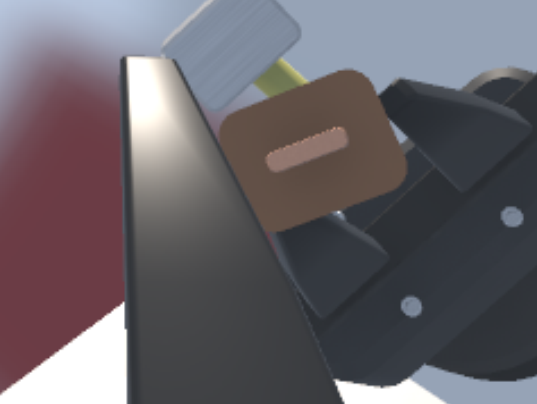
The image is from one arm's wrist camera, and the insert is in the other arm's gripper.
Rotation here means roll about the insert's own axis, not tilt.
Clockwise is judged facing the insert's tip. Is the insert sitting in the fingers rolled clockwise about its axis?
Yes
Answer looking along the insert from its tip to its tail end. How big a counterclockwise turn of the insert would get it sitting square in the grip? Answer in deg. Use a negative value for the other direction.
21
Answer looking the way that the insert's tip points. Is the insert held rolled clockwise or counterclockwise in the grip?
Counterclockwise
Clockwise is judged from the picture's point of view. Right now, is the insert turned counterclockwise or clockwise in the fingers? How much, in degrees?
21° clockwise
